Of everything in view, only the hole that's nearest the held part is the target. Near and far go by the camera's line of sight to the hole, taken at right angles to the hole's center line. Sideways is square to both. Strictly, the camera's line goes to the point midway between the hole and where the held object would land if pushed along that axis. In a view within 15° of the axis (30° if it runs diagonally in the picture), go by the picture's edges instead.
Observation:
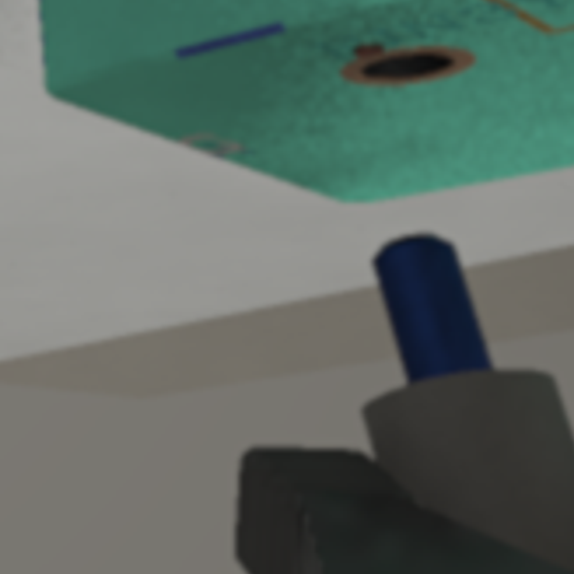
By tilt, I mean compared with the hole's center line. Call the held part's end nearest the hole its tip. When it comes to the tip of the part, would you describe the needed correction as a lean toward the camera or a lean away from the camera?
Toward
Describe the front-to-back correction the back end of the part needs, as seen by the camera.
Leaning away from the camera
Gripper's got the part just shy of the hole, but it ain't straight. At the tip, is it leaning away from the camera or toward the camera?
Away
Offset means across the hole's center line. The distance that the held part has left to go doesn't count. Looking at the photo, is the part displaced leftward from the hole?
Yes
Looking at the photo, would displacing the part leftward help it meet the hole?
No
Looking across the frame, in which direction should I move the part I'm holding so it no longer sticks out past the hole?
To the right.
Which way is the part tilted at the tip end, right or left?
Left
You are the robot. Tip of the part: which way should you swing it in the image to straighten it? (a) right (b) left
a
